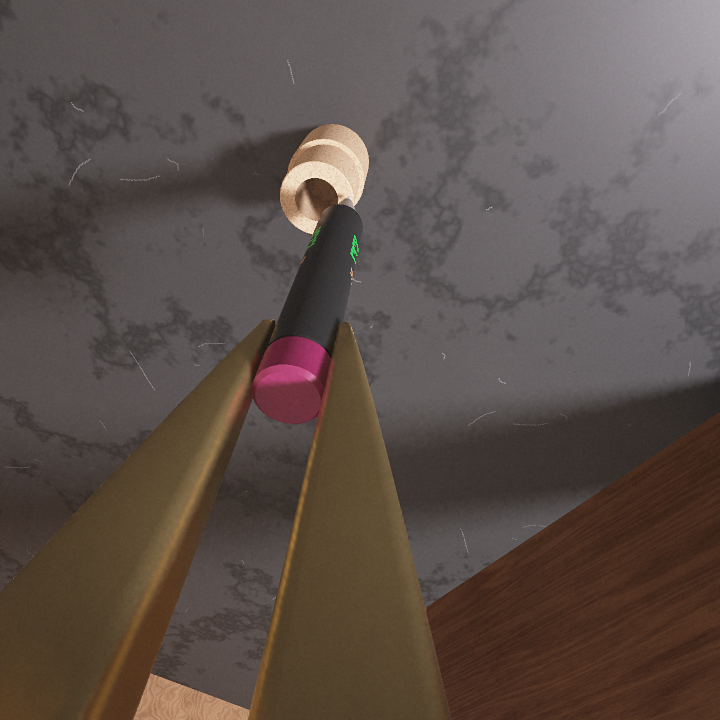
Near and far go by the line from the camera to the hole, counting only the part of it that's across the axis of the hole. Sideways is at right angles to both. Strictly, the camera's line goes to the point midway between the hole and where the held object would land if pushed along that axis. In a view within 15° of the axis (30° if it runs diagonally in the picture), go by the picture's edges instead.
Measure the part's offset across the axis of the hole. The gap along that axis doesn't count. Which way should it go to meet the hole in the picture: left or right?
Left

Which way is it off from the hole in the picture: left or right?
Right

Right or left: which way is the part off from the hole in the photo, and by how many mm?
Right, 11 mm

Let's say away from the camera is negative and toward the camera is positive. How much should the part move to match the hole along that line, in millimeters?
-7 mm

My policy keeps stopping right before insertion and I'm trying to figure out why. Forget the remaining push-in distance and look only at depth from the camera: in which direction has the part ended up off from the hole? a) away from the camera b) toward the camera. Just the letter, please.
b
